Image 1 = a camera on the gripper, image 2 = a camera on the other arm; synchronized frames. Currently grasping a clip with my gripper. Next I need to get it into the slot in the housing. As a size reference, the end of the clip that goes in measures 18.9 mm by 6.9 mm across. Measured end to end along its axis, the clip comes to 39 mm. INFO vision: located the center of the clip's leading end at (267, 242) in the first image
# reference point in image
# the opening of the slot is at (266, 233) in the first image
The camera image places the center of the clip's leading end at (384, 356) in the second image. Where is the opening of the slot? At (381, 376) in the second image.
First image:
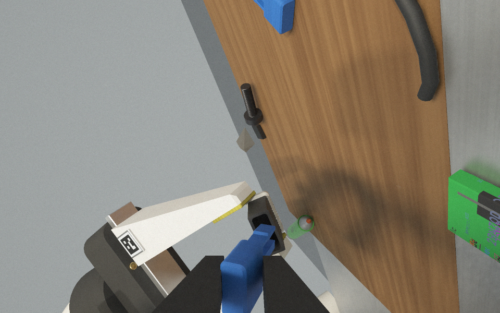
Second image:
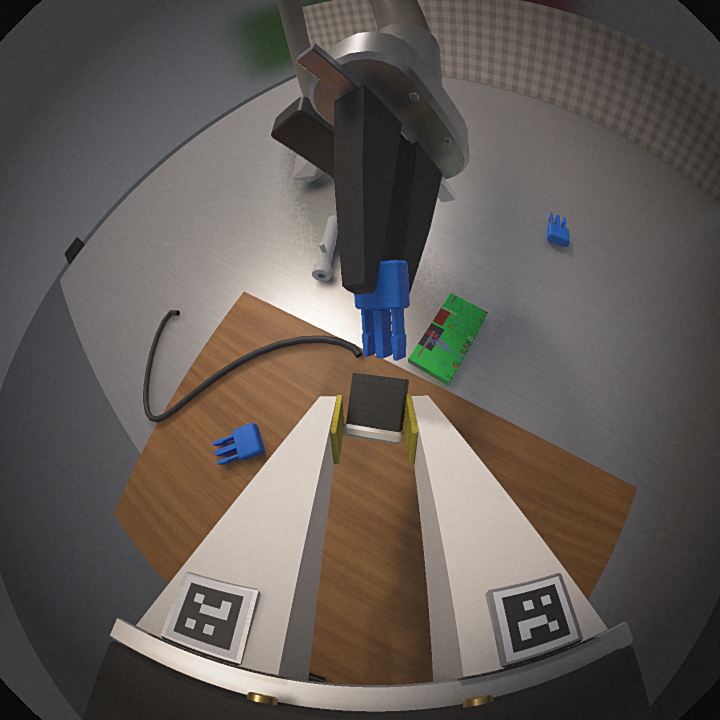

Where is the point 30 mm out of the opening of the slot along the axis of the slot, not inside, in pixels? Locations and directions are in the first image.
(270, 266)
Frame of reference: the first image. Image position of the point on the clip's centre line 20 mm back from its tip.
(252, 265)
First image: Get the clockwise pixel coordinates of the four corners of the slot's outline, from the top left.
(251, 219), (266, 212), (282, 248), (267, 254)
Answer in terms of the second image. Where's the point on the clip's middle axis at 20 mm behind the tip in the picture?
(381, 309)
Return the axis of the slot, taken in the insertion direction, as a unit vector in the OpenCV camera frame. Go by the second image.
[-0.13, 0.99, -0.07]
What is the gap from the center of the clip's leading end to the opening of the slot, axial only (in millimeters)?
8.4
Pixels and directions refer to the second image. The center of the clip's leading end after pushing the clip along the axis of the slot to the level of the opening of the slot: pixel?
(382, 376)
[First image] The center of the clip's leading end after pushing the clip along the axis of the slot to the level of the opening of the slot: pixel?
(266, 234)
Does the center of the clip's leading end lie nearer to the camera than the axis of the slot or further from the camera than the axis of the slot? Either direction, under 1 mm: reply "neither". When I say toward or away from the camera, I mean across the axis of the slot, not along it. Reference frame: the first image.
neither
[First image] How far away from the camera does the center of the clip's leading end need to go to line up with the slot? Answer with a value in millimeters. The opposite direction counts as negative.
-0.2
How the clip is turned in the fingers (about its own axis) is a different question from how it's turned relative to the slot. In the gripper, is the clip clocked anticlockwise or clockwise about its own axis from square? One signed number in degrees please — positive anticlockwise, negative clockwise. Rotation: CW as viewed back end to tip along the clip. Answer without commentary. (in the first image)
+1
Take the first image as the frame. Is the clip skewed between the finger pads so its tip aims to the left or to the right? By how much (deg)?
21° right
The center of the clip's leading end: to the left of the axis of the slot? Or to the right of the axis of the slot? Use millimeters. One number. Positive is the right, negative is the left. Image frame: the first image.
+0.1
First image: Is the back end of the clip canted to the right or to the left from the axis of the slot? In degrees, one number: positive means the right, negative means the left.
-22
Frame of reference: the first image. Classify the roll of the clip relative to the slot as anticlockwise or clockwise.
Clockwise
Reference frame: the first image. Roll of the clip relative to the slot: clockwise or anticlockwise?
Clockwise
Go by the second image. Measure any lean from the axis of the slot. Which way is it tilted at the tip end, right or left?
right
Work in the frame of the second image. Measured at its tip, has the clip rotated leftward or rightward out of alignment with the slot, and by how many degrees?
Rightward, 10°
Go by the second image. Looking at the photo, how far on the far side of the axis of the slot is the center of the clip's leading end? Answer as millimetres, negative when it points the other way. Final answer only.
0.0
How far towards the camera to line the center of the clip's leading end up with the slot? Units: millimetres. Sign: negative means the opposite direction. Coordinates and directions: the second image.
0.0
